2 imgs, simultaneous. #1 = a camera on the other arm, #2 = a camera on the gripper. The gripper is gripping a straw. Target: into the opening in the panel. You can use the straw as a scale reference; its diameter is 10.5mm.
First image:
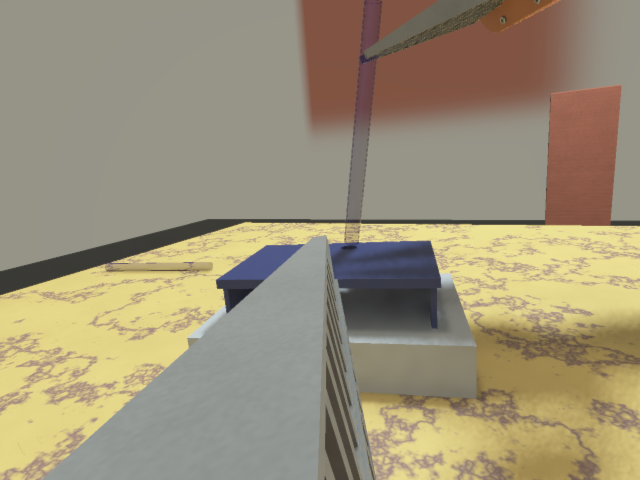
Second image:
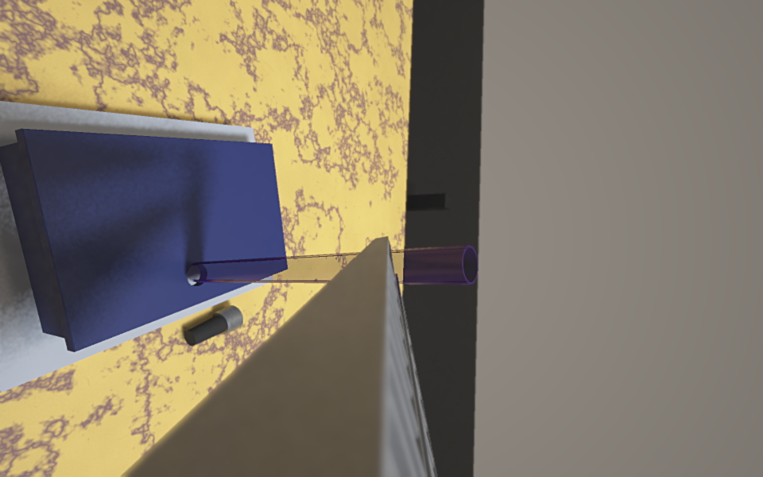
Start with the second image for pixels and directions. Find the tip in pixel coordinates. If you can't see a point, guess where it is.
(197, 272)
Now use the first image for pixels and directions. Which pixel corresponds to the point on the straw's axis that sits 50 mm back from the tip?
(357, 172)
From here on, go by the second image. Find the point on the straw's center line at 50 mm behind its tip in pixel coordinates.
(255, 270)
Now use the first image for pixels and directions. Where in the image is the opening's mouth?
(348, 247)
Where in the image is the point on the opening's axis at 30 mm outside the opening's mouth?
(346, 206)
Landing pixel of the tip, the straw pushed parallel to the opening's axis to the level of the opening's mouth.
(351, 248)
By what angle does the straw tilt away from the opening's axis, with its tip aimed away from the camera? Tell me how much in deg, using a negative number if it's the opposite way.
8
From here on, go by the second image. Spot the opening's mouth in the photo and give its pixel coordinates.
(197, 274)
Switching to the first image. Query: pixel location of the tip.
(351, 242)
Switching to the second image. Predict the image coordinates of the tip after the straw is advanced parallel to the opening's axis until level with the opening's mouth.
(192, 271)
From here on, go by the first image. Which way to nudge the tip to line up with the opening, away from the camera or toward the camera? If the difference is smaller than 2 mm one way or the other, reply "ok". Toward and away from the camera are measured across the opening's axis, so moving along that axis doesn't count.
away
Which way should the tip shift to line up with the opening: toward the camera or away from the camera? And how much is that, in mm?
away, 3 mm
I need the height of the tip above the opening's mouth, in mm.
4 mm
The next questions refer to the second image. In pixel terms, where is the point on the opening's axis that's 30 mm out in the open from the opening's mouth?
(238, 278)
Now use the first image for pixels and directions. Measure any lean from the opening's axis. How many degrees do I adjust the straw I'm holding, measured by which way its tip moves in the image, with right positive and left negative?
8°
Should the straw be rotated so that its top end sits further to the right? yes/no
no
